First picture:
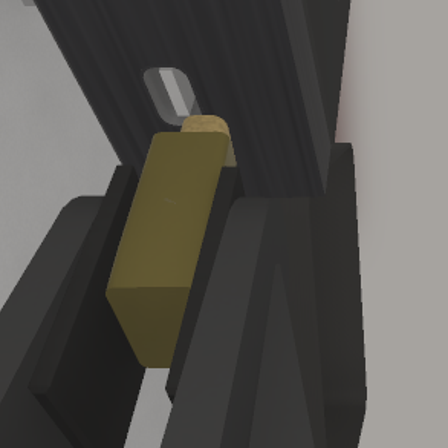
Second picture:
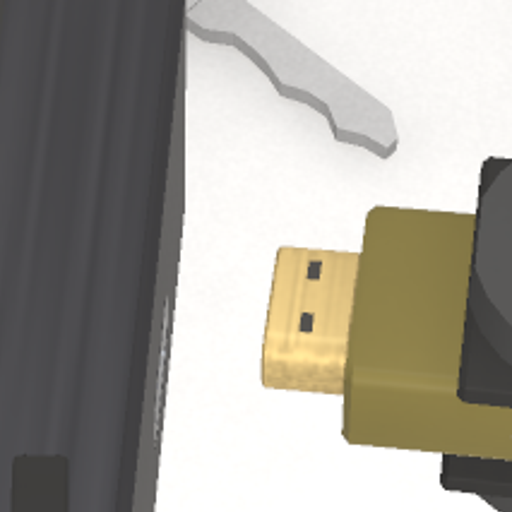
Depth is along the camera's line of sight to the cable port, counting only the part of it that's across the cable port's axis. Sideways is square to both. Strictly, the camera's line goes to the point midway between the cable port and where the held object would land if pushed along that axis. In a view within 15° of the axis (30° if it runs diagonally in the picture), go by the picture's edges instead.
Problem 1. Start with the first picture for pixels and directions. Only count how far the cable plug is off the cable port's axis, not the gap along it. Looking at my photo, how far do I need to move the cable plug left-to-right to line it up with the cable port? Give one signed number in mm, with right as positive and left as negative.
-6.8 mm
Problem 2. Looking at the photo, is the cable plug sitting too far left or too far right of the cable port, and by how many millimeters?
Too far right, 6.8 mm
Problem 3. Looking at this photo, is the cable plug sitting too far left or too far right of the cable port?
It's sitting too far right.
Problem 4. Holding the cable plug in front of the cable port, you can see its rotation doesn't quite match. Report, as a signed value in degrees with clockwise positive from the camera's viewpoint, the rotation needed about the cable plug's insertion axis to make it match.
-4 degrees
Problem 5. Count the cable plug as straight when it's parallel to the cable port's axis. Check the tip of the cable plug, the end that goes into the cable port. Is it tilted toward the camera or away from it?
Away from it
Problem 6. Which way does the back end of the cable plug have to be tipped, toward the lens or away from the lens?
Away from the lens
